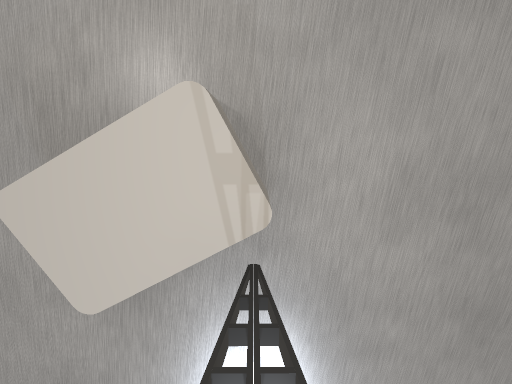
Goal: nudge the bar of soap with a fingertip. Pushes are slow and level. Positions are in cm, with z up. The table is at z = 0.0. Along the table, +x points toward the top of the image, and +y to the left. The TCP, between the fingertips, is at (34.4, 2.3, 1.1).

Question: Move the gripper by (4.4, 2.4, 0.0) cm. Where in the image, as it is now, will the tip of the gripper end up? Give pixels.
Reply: (198, 177)

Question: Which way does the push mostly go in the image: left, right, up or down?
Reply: up

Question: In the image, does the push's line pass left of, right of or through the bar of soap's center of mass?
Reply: Right of it

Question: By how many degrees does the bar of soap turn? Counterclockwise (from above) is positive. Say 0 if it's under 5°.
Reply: 26
